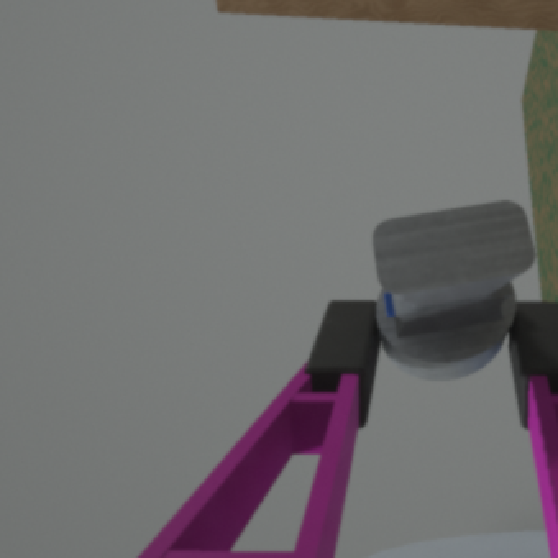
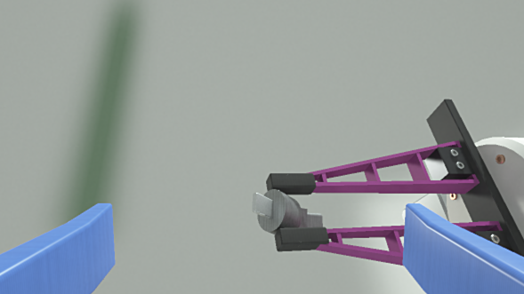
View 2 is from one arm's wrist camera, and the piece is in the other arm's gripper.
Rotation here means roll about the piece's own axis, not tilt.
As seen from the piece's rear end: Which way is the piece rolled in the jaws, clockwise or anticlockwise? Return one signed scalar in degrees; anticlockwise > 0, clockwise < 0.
11.0

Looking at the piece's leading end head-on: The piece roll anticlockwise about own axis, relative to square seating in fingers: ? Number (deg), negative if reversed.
-11.0
